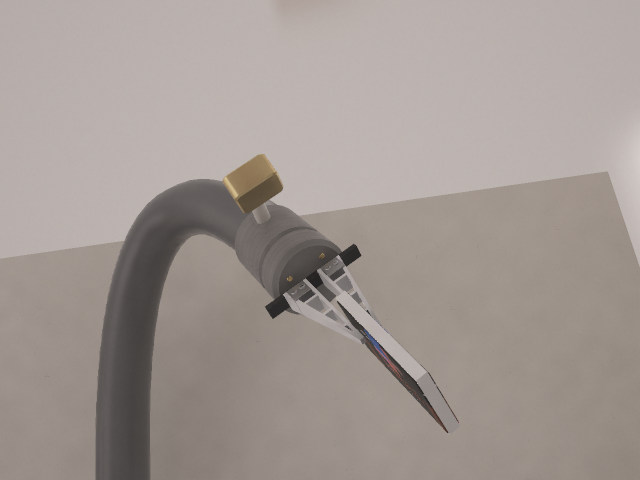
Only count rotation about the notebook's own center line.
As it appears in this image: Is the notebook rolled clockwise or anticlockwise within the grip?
Anticlockwise

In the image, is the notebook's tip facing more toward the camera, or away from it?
Toward

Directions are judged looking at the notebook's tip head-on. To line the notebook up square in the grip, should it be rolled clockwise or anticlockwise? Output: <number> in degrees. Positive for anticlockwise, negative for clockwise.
-5
